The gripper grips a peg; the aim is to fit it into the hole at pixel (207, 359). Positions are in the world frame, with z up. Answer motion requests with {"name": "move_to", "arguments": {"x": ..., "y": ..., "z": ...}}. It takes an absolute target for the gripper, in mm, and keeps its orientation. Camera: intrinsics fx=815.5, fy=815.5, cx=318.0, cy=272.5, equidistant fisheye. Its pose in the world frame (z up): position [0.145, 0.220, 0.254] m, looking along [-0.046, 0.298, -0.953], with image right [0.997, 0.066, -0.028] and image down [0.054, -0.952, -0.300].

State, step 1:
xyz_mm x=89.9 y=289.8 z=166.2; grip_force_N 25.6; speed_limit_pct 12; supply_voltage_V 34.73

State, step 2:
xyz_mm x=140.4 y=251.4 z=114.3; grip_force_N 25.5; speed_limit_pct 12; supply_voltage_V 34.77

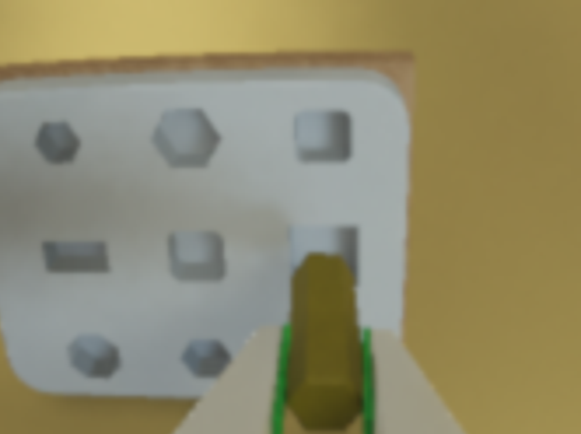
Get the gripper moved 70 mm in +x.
{"name": "move_to", "arguments": {"x": 210.4, "y": 251.4, "z": 114.3}}
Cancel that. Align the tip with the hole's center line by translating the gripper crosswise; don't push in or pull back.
{"name": "move_to", "arguments": {"x": 113.0, "y": 226.5, "z": 89.1}}
